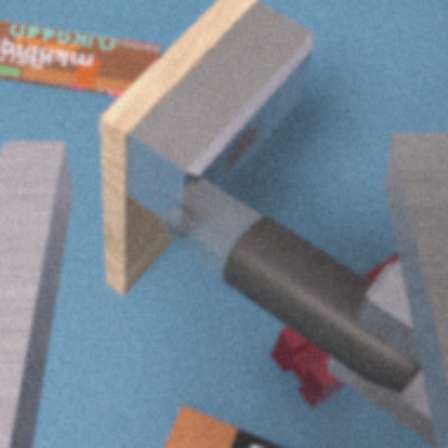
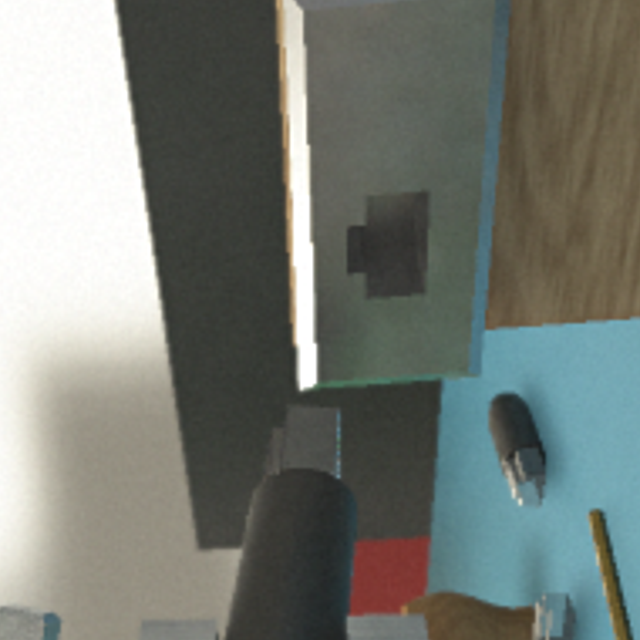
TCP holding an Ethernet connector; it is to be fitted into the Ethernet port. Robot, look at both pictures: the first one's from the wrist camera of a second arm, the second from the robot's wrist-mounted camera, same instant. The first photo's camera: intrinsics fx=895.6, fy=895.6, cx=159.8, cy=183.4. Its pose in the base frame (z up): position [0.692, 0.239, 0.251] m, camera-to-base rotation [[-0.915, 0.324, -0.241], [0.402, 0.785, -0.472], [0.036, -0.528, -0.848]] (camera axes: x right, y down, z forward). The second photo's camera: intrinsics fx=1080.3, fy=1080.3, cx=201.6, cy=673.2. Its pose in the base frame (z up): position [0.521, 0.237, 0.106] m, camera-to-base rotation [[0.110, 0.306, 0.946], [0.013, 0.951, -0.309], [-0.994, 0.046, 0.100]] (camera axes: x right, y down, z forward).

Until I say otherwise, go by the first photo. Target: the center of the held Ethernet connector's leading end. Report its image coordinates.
(182, 206)

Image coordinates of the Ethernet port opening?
(241, 148)

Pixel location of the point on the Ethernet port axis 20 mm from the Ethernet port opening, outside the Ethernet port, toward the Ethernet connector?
(321, 199)

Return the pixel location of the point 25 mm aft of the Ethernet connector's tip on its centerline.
(290, 278)

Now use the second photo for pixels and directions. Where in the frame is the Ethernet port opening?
(396, 246)

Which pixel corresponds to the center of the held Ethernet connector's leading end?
(314, 443)

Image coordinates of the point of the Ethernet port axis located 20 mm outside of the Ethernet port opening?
(413, 323)

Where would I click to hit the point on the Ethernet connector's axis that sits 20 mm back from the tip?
(300, 540)

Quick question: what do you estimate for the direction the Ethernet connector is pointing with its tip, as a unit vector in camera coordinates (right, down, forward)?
[0.15, -0.72, 0.67]

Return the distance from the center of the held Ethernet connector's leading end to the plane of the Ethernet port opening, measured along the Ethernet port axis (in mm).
1.9

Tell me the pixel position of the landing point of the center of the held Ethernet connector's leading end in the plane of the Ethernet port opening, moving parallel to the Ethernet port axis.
(313, 435)

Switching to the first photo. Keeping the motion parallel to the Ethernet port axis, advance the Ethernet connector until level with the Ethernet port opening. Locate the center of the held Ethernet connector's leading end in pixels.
(174, 201)

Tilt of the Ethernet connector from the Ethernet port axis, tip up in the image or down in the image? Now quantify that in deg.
1° down

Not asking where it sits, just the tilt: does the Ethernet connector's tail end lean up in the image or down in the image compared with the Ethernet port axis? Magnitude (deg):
1° up

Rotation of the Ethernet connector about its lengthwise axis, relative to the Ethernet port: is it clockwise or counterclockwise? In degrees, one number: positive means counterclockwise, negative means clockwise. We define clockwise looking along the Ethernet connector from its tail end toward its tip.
-2

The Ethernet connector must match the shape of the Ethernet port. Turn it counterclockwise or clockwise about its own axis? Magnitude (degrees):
2° counterclockwise

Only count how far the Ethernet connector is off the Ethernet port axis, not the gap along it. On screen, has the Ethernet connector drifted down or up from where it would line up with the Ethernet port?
Down

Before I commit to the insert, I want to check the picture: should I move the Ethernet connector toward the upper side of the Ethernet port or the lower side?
Move it toward the upper side in the picture.

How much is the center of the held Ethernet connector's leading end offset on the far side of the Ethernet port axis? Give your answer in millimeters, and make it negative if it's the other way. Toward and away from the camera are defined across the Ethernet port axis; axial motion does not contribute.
-21.3

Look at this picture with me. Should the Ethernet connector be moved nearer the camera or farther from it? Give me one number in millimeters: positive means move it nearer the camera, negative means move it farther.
-21.3 mm

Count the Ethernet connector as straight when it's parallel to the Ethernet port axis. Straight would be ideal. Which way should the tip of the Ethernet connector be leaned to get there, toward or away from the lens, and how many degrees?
Toward the lens, 7°

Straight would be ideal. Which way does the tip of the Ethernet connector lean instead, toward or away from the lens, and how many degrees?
Away from the lens, 7°
